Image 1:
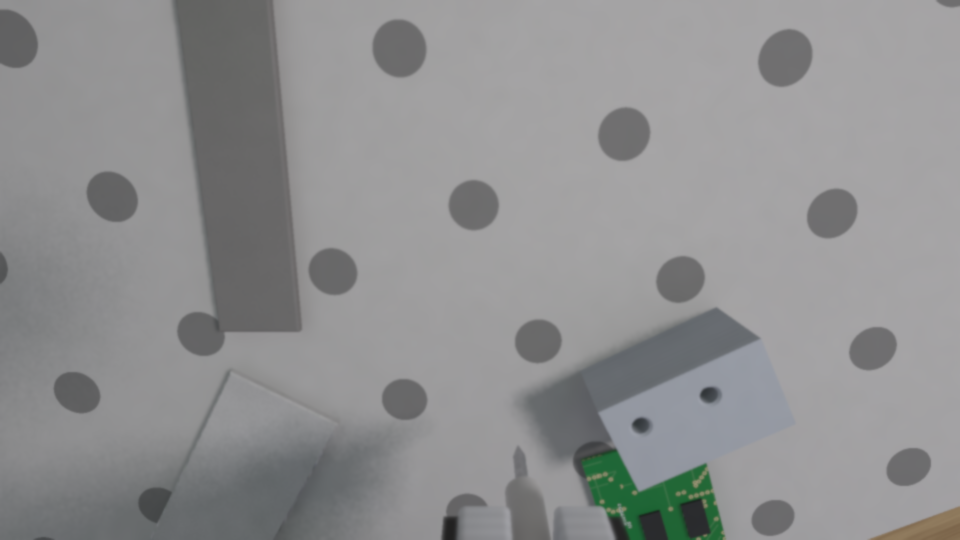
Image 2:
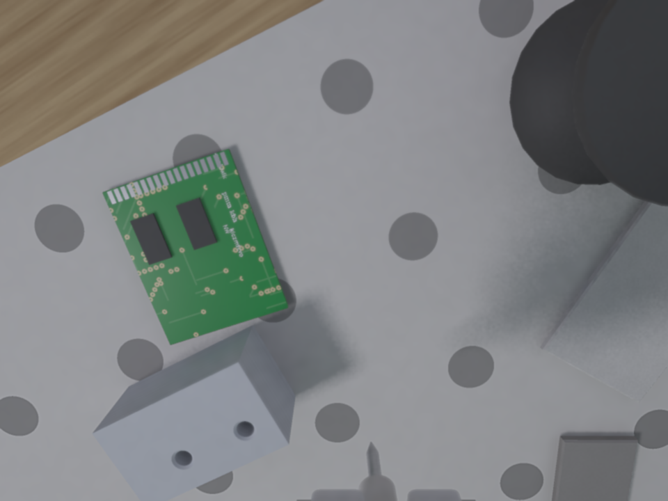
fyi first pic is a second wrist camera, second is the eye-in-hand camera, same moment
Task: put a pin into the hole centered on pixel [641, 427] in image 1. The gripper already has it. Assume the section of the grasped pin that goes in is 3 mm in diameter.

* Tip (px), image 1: x=517, y=446
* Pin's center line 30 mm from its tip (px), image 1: x=528, y=535
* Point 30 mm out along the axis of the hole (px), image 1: x=685, y=505
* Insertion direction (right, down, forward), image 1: [0.00, -0.25, 0.97]
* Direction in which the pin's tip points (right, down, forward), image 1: [0.00, -0.25, 0.97]
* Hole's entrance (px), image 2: x=244, y=430
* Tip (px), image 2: x=371, y=442
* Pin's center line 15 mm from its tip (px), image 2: x=375, y=483
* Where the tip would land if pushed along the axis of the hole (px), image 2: x=369, y=426
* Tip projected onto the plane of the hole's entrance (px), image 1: x=516, y=430
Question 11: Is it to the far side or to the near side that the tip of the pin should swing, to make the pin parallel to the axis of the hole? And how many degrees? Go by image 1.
0 deg
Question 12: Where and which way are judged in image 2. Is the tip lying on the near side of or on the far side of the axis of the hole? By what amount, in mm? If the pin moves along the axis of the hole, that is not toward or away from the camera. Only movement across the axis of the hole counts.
Near side, 4.1 mm
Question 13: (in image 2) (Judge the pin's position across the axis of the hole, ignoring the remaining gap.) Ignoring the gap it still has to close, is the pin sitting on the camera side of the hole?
Yes
